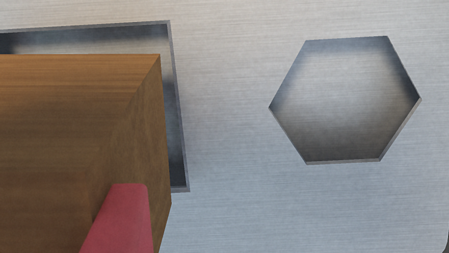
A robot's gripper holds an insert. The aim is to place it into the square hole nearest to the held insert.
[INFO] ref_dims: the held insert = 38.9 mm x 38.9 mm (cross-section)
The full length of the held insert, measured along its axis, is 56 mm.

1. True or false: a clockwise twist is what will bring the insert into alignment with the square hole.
False
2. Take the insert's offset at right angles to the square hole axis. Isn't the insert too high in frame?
No
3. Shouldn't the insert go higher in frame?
Yes
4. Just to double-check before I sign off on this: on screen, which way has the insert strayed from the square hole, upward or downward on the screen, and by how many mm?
Downward, 1.9 mm
